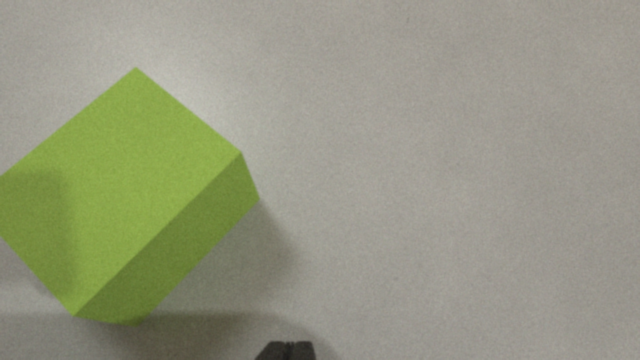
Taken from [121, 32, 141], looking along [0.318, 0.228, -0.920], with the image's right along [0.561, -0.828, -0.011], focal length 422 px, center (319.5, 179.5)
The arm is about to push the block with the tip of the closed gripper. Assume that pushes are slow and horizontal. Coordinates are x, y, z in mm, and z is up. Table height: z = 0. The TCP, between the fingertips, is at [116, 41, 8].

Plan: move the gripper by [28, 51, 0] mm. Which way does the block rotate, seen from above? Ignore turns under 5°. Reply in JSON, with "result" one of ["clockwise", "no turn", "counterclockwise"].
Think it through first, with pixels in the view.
The push goes from [290, 355] to [217, 191].
In the view, it goes mostly up.
The center of mass is at [136, 199]. Projected to the push's height, it's at [148, 210].
The push's line passes right of the center of mass.
Pushing up, right of the center of mass, turns it counterclockwise.
Answer: {"result": "counterclockwise"}
